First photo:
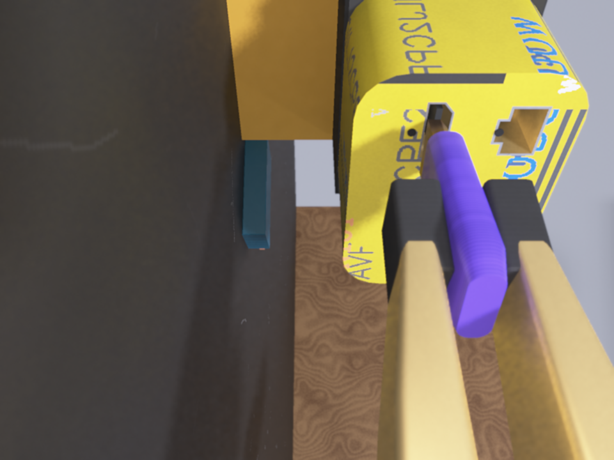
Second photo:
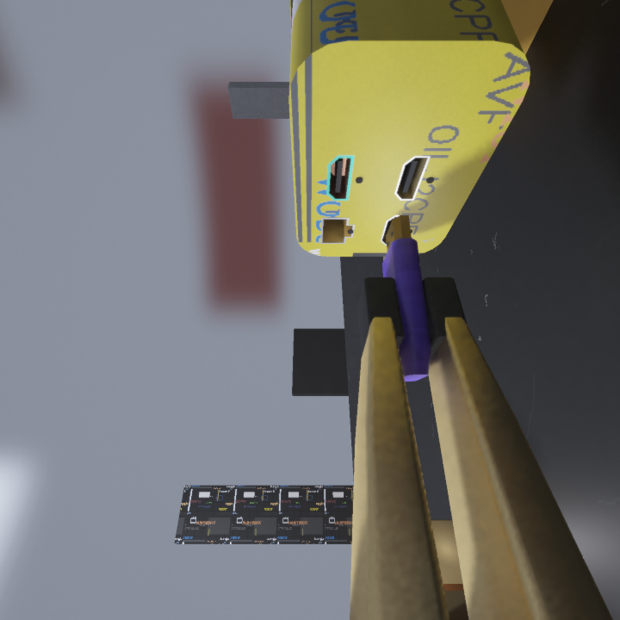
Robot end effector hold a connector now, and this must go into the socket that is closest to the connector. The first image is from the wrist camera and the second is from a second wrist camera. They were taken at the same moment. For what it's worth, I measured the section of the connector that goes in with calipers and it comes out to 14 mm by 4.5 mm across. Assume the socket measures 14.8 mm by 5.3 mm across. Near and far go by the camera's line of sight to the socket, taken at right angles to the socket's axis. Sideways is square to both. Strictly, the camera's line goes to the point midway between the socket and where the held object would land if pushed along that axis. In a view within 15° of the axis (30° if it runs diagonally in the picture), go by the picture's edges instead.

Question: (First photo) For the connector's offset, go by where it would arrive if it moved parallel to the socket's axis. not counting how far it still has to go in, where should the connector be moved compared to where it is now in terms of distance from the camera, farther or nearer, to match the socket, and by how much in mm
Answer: nearer, 3.0 mm

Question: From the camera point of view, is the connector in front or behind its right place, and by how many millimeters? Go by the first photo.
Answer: Behind, 3.0 mm

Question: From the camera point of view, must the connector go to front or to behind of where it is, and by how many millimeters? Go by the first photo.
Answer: To front, 3.0 mm

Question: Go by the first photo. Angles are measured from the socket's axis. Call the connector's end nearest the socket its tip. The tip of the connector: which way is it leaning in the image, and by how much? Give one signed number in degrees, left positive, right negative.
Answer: 2°

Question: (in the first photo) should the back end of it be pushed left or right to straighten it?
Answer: left

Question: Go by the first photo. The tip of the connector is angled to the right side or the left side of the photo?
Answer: It is angled to the left side.

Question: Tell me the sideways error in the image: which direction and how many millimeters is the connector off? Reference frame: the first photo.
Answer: Left, 1.3 mm

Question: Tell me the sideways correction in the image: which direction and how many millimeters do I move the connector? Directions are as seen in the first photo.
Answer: Right, 1.3 mm

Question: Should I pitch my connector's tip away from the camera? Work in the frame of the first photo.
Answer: No.

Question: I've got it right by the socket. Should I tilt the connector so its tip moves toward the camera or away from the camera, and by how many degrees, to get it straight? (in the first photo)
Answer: Tip toward the camera, 7°
